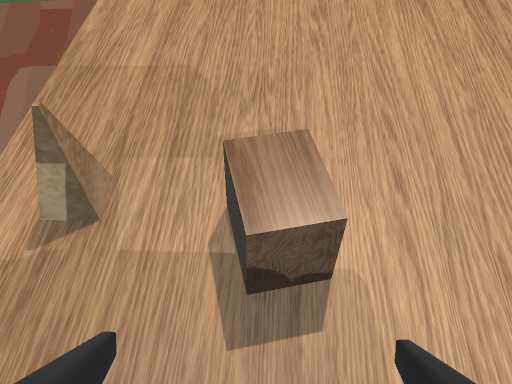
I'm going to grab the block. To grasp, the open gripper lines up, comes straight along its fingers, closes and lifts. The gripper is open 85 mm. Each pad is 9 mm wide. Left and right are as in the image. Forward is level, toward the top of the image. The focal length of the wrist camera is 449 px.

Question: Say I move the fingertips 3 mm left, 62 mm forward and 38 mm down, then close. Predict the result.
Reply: It's held firmly, and lifts cleanly.
